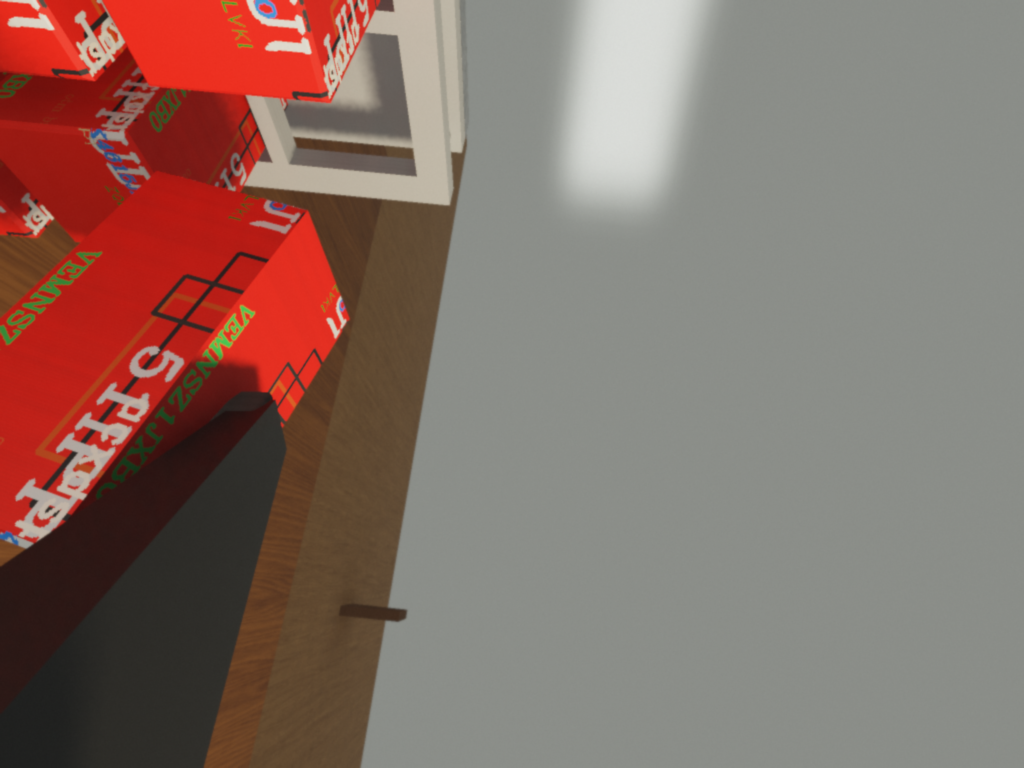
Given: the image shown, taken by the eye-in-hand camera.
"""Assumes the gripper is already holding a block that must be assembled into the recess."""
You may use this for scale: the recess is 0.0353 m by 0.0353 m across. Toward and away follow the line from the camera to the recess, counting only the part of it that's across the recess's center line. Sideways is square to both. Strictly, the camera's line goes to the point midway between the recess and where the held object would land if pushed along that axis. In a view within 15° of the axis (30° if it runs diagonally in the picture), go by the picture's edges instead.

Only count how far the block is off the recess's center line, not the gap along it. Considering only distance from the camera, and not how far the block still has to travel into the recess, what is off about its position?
It is too far from the camera
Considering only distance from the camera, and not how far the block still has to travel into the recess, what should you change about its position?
Move it closer to the camera
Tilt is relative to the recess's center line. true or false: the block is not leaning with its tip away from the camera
true
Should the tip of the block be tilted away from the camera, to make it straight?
Yes
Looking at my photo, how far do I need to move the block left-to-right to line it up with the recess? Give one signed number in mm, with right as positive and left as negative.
+0.8 mm
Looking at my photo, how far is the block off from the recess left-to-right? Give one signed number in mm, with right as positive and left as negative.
-0.8 mm
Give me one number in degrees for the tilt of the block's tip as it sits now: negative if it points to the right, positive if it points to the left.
-10°
